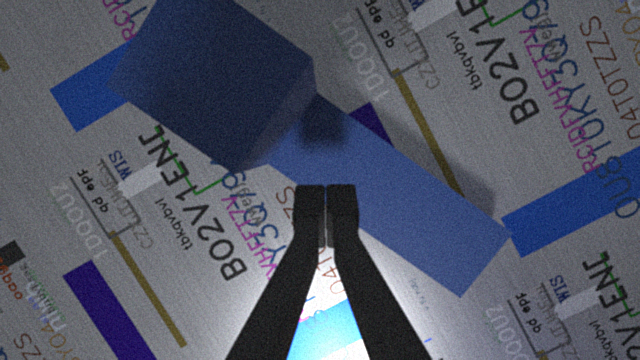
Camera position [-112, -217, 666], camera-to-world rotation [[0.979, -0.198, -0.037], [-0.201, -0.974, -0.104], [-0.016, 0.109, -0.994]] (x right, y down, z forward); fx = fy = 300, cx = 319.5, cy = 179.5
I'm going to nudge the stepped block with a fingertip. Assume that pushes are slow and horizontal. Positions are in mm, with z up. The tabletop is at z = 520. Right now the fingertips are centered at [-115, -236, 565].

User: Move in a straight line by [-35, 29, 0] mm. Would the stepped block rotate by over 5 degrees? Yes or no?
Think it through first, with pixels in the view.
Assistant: The push goes from [325, 201] to [206, 138].
In the view, it goes mostly left.
The center of mass is at [307, 139]. Projected to the push's height, it's at [303, 138].
The push's line passes below the center of mass.
Pushing left, below the center of mass, turns it clockwise.
Answer: Yes
